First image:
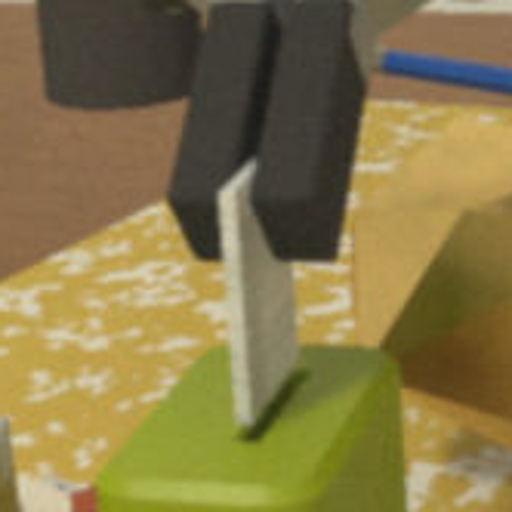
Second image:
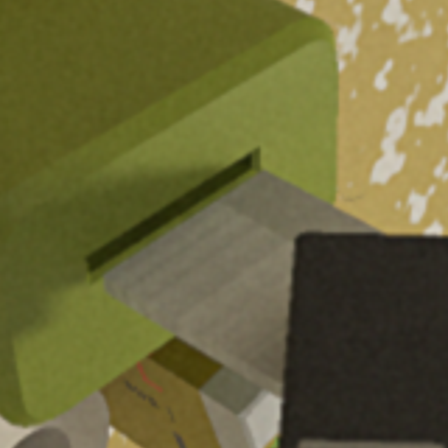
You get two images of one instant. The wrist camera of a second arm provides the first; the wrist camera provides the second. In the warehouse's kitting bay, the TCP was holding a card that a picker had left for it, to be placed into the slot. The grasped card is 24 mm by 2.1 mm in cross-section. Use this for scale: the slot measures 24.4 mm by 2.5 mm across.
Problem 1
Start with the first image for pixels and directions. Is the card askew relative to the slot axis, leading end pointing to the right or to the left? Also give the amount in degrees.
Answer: 1° left
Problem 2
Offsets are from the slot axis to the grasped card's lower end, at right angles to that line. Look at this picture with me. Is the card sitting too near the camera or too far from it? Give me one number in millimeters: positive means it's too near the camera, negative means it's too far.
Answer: -1 mm
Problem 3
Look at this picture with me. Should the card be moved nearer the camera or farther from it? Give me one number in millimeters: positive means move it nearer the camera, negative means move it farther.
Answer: +1 mm
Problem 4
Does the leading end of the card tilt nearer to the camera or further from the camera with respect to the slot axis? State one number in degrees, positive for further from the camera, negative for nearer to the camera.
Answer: 0
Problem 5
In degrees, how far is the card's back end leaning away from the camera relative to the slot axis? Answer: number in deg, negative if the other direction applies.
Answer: 0
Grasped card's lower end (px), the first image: [268, 391]
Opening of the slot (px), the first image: [273, 404]
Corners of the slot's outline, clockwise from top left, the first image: [289, 371], [306, 372], [257, 440], [239, 439]
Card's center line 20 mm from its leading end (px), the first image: [259, 252]
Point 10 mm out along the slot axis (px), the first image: [268, 336]
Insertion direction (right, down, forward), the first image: [0.11, 0.94, 0.34]
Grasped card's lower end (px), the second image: [186, 227]
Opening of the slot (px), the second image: [177, 213]
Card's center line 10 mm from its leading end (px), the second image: [255, 266]
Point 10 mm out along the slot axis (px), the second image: [246, 252]
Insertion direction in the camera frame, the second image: [-0.76, -0.45, 0.47]
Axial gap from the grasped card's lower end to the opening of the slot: 2 mm
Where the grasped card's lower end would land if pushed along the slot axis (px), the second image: [174, 221]
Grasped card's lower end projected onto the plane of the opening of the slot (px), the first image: [269, 403]
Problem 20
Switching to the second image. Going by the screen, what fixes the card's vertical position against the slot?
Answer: Bring it higher
